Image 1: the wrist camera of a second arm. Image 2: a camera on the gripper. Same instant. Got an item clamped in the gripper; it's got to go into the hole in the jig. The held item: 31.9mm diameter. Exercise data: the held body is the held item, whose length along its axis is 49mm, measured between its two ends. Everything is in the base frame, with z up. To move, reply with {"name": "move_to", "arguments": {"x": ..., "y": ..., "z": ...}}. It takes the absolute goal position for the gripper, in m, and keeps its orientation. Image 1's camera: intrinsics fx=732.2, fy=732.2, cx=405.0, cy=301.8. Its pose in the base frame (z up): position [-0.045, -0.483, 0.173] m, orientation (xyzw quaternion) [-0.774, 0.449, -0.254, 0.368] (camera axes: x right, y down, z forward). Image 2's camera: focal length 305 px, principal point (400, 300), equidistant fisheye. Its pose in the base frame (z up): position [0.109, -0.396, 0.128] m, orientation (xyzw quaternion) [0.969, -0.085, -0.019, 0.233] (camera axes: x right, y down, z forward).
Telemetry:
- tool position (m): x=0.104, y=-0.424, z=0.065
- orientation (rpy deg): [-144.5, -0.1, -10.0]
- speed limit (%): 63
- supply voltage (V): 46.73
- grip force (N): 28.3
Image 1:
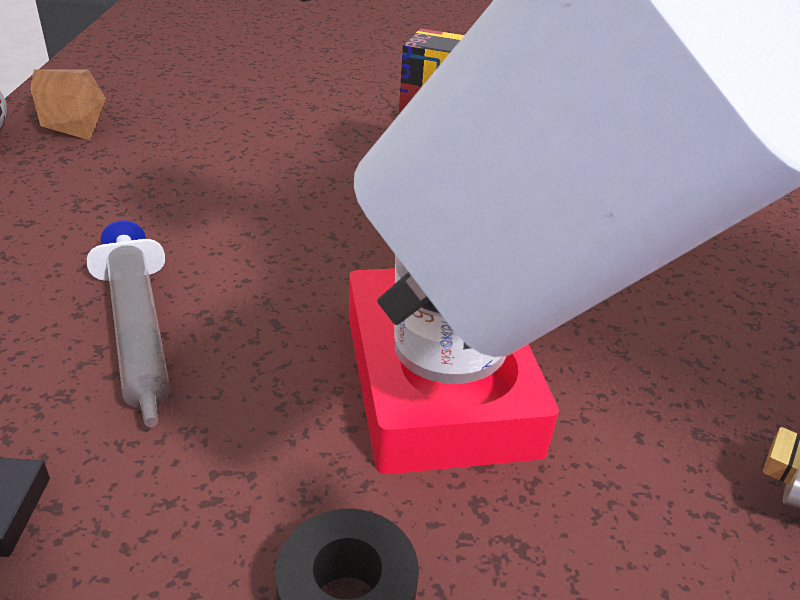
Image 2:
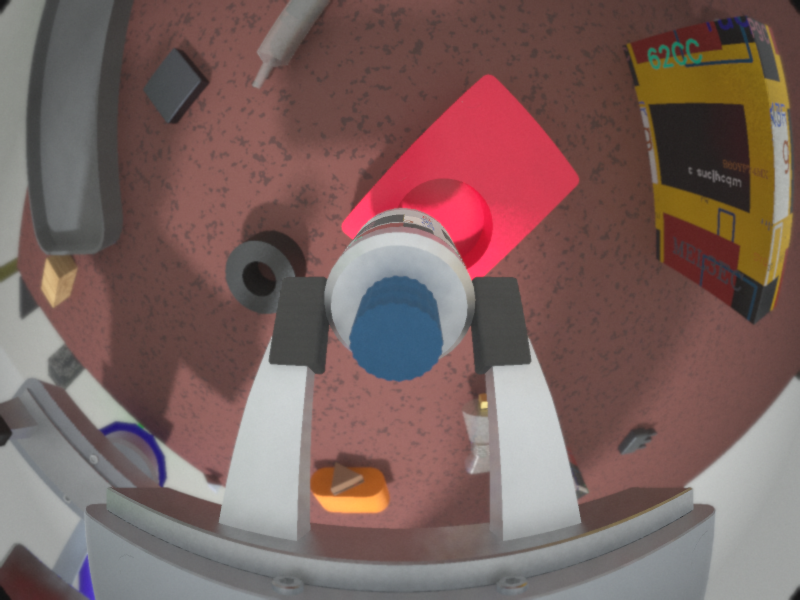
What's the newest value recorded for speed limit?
63%
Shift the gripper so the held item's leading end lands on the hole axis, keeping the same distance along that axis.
{"name": "move_to", "arguments": {"x": 0.120, "y": -0.422, "z": 0.065}}
